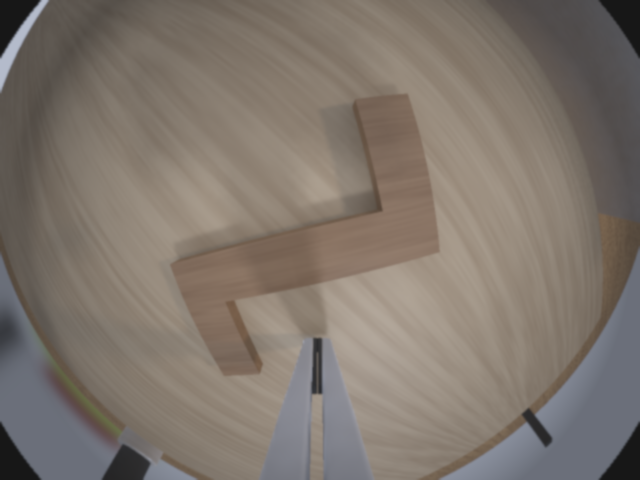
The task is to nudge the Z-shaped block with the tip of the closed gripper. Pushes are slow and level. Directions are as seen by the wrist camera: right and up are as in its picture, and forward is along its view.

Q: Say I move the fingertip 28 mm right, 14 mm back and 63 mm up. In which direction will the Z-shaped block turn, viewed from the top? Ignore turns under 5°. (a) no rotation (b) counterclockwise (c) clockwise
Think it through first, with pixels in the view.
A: The push goes from (317, 342) to (373, 234).
In the view, it goes mostly up.
The center of mass is at (298, 257).
The push's line passes right of the center of mass.
Pushing up, right of the center of mass, turns it counterclockwise.
Answer: b

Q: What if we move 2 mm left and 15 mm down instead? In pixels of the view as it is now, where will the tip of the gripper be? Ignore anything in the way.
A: (314, 362)

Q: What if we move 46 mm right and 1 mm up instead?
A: (393, 337)

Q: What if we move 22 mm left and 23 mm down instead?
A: (282, 371)
